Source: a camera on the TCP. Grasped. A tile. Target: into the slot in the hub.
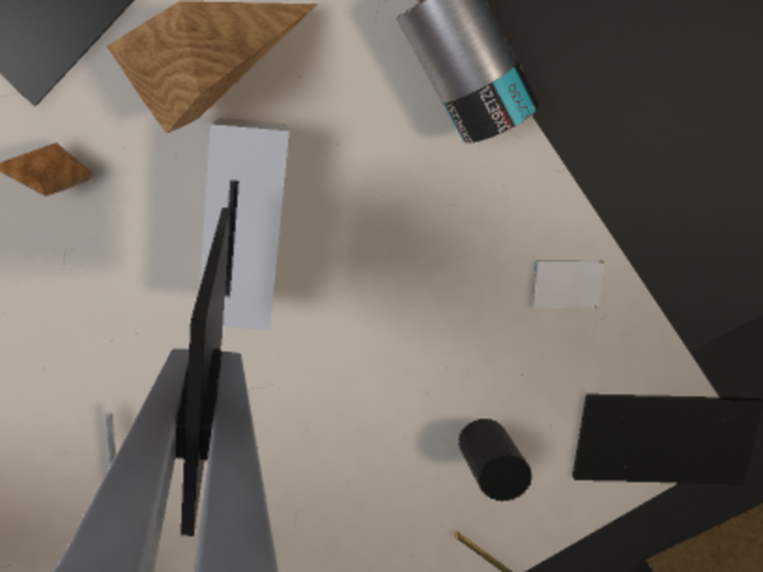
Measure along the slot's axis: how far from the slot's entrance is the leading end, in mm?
Can't tell exactly from this far: about 15 to 38 mm. A closer look would settle it.

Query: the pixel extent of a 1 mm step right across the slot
2.4

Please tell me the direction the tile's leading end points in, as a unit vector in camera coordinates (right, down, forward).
[-0.01, -0.24, 0.97]

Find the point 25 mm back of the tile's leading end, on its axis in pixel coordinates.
(216, 303)

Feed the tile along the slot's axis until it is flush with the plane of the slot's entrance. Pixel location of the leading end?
(229, 248)

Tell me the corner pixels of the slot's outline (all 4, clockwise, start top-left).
(230, 180), (238, 181), (230, 297), (221, 296)

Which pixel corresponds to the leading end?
(222, 274)

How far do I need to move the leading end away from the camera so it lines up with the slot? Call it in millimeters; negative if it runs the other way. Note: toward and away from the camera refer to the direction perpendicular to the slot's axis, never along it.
-3

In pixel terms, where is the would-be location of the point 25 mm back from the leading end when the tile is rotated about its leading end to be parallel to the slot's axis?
(215, 302)

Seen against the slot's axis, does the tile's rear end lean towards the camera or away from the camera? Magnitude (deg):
Away, 1°

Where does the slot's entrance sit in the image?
(230, 240)

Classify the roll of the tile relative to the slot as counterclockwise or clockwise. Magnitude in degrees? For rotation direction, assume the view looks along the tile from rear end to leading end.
Counterclockwise, 1°

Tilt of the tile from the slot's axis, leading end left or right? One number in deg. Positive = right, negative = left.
-1

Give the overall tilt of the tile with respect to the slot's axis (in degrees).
2°
